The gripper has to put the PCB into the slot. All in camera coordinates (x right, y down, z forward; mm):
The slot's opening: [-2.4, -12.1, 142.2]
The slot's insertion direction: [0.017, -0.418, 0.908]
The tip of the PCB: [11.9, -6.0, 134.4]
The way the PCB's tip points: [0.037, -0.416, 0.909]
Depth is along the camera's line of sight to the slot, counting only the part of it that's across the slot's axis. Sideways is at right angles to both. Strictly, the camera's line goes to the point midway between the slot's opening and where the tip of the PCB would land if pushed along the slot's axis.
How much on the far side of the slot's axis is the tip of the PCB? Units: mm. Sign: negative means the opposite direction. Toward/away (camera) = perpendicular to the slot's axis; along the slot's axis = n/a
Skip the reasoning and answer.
3.0
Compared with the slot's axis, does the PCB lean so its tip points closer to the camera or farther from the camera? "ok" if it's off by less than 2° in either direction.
ok
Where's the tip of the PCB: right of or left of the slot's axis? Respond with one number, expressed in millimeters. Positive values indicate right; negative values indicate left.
14.3
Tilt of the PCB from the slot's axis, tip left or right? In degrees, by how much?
right, 1.1°
